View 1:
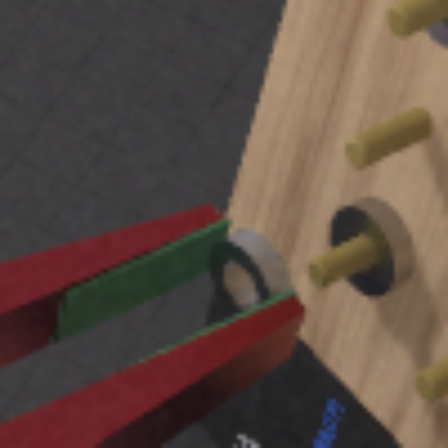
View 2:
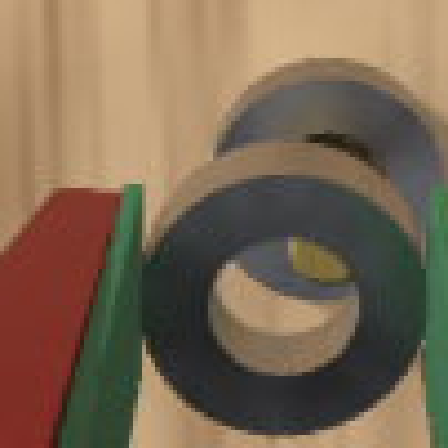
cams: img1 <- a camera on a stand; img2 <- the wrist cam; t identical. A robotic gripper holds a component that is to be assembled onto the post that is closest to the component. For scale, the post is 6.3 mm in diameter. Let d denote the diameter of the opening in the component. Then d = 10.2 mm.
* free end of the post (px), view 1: (315, 275)
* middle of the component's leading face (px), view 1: (262, 273)
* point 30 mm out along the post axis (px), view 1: (197, 333)
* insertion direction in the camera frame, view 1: [0.83, -0.44, 0.35]
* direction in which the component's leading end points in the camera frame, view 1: [0.83, -0.48, 0.29]
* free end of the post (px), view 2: (329, 250)
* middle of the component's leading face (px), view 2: (283, 268)
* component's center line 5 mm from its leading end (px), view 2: (284, 303)
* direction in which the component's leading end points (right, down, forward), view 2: [-0.06, -0.29, 0.95]
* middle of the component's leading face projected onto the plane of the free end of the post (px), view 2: (284, 206)
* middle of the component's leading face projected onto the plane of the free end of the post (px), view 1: (308, 251)
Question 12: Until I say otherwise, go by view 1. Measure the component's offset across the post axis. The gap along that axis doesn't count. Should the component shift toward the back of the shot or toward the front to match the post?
Toward the back
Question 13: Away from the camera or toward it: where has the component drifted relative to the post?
Toward it
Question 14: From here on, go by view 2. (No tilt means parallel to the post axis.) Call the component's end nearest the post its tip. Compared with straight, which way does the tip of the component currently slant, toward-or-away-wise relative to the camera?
Toward the camera
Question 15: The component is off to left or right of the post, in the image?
Left
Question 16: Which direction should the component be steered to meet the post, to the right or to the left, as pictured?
It should be steered to the right.
